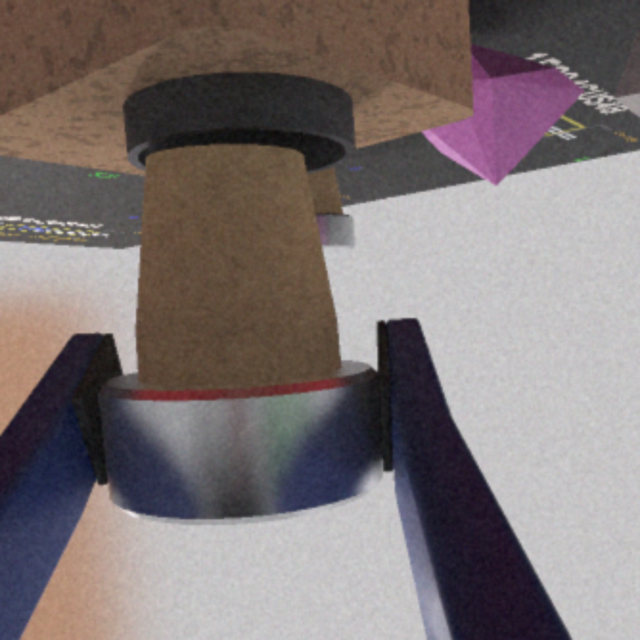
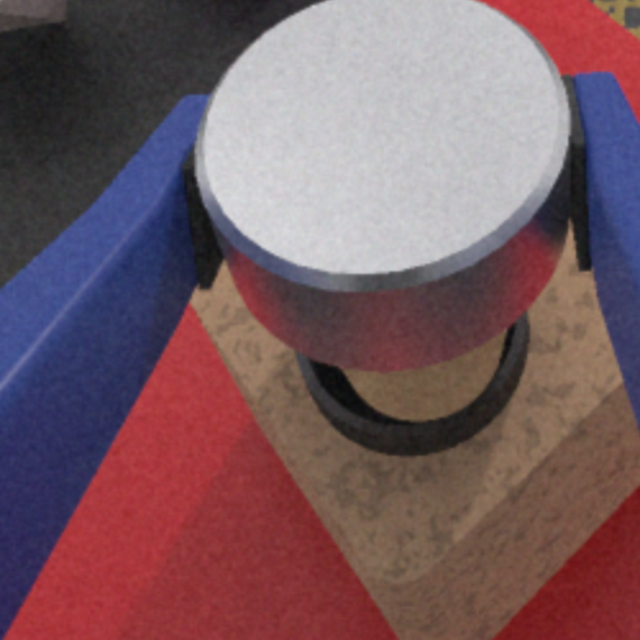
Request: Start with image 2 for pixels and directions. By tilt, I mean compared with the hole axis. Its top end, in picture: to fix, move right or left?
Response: left

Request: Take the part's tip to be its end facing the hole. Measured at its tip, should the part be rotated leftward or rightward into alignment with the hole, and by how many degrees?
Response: Rightward, 2°

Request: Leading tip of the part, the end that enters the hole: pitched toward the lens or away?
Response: Toward the lens

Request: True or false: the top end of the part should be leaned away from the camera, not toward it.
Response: False

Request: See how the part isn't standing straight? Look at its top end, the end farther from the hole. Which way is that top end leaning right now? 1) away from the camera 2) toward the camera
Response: 1

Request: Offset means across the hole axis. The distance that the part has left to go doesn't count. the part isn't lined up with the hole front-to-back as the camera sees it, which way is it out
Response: forward, toward the camera

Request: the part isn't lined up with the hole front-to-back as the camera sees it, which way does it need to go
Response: back, away from the camera

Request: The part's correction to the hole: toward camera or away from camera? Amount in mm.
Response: Away from camera, 4.0 mm.

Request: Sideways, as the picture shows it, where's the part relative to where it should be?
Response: Too far right

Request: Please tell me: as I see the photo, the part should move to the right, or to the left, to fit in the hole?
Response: To the left

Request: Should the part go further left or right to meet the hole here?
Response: left
